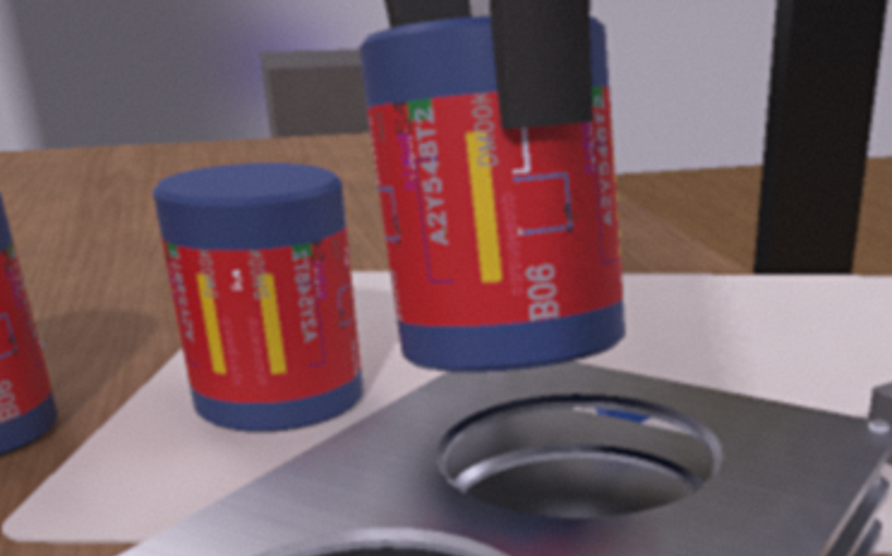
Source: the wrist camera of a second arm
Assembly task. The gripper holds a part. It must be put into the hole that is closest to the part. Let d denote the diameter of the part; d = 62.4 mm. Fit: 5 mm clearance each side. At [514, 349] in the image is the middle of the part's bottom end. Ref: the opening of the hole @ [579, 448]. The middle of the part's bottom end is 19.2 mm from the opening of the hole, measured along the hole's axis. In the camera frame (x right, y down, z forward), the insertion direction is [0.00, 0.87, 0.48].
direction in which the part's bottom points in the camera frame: [0.08, 0.94, 0.33]
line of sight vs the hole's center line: 65°
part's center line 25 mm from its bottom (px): [505, 257]
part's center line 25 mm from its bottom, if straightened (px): [512, 260]
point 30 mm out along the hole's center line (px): [579, 341]
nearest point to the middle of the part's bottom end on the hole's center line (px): [579, 381]
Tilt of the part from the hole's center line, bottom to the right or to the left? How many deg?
right, 4°
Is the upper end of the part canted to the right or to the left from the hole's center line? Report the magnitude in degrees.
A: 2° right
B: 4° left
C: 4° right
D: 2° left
B
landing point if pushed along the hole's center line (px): [516, 412]
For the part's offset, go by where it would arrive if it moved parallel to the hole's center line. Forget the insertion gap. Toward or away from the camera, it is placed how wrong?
Too far away from the camera
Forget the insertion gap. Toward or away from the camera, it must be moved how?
Toward the camera
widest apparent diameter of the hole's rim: 271 px
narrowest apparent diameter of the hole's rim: 117 px
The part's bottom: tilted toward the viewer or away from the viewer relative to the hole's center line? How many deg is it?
toward, 10°
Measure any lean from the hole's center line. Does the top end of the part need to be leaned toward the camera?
Yes
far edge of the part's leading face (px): [518, 331]
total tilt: 11°
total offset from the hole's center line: 30 mm
